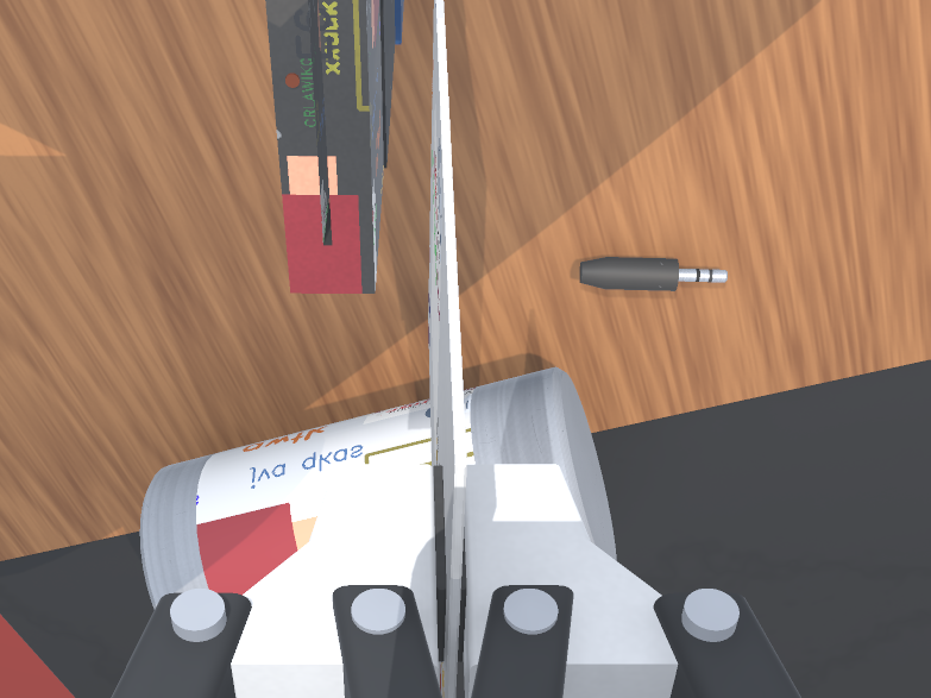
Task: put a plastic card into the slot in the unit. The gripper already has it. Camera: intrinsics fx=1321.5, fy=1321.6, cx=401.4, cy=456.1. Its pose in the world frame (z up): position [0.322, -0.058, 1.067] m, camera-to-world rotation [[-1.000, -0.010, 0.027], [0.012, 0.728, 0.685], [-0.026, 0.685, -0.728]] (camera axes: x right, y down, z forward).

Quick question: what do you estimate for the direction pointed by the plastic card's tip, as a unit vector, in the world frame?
[0.03, -0.02, -1.00]

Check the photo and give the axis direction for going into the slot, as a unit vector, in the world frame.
[0.00, 0.00, -1.00]

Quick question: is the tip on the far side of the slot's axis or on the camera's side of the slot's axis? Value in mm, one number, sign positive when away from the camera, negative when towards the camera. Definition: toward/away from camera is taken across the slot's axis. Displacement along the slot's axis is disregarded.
4.6

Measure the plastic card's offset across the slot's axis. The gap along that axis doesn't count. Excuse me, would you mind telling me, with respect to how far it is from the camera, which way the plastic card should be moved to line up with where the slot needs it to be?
Nearer the camera

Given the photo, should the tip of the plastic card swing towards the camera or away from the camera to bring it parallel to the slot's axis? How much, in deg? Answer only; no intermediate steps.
0.9 degrees away

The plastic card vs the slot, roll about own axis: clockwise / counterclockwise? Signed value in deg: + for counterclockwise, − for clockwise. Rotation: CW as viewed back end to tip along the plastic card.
-0.7

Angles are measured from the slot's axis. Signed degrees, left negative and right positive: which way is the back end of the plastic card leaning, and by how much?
+1.6°

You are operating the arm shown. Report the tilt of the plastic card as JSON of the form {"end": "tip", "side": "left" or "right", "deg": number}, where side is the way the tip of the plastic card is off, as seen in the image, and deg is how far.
{"end": "tip", "side": "left", "deg": 1.6}

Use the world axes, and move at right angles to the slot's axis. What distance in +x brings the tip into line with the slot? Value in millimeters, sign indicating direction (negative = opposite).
16.1

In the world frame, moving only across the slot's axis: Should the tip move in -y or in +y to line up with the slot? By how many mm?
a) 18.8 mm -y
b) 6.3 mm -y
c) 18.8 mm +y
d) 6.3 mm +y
b

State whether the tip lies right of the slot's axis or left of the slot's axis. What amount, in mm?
16.7 mm right

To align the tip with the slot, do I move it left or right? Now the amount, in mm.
16.7 mm left

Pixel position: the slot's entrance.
(317, 79)

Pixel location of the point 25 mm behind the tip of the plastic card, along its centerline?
(437, 270)

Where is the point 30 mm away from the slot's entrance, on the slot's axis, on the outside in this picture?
(299, 198)

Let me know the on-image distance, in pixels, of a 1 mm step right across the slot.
7.3

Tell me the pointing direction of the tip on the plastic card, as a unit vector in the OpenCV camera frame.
[0.00, -0.70, 0.72]

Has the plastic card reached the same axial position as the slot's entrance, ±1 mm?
No

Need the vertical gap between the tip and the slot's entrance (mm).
10.4

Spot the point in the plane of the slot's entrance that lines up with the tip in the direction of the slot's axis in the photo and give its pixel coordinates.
(434, 121)

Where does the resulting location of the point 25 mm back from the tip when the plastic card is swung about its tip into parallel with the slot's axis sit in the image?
(432, 267)
